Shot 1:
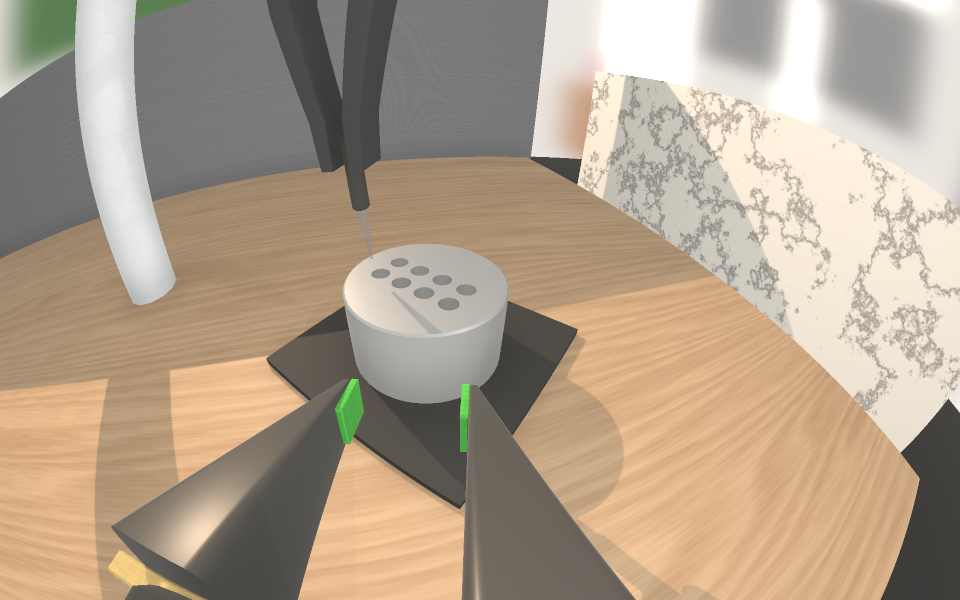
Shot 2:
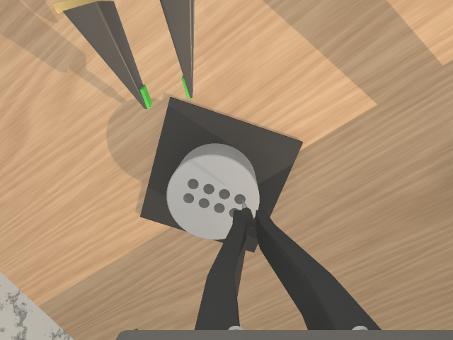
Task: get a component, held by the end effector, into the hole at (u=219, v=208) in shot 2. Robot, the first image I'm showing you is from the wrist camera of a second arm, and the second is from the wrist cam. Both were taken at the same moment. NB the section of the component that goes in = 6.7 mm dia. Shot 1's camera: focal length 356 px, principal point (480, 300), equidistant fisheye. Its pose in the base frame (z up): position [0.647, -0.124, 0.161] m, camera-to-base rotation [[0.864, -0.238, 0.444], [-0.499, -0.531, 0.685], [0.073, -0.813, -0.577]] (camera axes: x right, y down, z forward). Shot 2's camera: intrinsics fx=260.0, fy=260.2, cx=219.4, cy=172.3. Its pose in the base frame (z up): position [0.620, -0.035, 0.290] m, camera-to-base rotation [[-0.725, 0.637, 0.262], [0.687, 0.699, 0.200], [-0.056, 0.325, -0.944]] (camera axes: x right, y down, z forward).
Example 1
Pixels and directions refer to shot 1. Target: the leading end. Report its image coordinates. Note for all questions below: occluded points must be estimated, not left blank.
(371, 258)
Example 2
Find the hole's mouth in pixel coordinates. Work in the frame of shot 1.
(419, 270)
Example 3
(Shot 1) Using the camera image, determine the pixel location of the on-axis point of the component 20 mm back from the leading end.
(365, 226)
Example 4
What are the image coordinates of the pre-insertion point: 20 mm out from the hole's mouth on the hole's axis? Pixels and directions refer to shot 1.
(419, 239)
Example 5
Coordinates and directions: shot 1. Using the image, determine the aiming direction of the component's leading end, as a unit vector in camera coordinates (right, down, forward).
[0.01, 0.76, 0.65]
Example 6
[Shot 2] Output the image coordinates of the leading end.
(242, 200)
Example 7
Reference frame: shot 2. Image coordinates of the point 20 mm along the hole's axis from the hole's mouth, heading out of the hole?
(218, 217)
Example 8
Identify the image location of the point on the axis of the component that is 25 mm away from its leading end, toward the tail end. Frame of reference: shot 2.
(245, 209)
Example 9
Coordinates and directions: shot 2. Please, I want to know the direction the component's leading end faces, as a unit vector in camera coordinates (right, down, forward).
[0.00, -0.22, 0.97]
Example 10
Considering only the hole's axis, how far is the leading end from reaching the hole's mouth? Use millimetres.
11.9 mm
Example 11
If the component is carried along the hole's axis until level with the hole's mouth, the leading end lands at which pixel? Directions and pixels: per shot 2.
(242, 194)
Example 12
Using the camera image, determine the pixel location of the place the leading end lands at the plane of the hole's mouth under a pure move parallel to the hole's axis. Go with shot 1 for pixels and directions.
(373, 276)
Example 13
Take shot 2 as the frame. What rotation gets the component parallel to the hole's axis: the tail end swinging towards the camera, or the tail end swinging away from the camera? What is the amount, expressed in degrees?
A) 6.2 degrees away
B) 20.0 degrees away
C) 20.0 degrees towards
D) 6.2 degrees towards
A
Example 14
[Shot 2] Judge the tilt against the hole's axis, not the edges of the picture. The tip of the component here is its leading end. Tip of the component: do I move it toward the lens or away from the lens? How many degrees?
Toward the lens, 6.2°
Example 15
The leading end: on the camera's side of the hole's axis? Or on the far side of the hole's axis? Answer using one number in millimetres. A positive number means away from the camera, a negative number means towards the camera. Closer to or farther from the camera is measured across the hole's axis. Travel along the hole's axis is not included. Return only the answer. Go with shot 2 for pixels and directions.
-15.5
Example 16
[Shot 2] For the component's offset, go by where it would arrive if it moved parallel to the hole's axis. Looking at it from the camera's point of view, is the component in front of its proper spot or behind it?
front
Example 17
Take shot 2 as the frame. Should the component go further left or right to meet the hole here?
left
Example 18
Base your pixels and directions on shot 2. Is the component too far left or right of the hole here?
right
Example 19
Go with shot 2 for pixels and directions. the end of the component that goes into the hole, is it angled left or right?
left
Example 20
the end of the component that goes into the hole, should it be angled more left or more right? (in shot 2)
right
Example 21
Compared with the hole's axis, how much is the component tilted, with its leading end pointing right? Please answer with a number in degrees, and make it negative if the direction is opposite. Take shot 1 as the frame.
5.6
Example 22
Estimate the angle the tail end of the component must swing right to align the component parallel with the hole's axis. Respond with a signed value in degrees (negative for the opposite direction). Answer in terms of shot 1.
5.6
